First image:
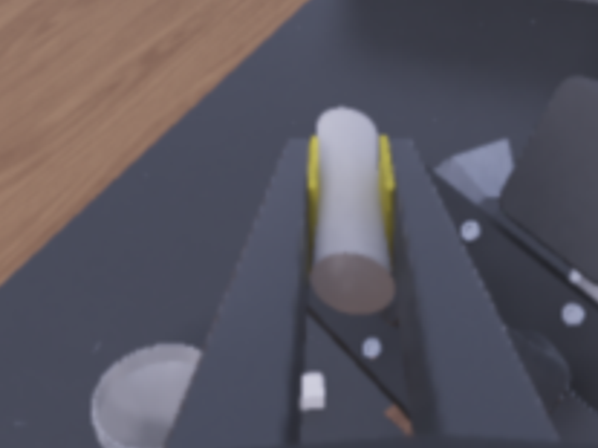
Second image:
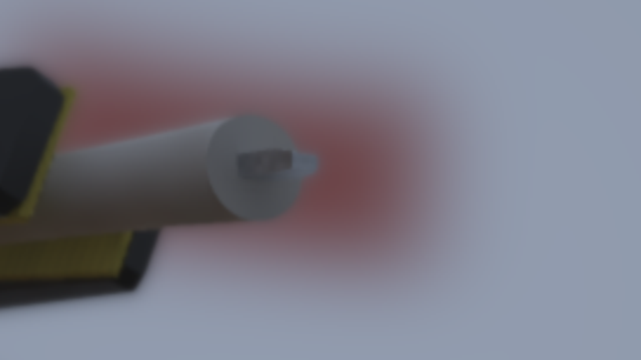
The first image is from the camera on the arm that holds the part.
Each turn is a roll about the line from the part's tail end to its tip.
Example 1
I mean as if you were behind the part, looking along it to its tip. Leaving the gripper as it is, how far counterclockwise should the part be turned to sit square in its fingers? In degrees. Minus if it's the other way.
25
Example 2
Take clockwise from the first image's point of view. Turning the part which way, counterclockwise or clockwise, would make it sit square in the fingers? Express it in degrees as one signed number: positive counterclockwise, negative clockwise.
25
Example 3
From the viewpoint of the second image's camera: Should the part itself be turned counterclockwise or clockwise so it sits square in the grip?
clockwise
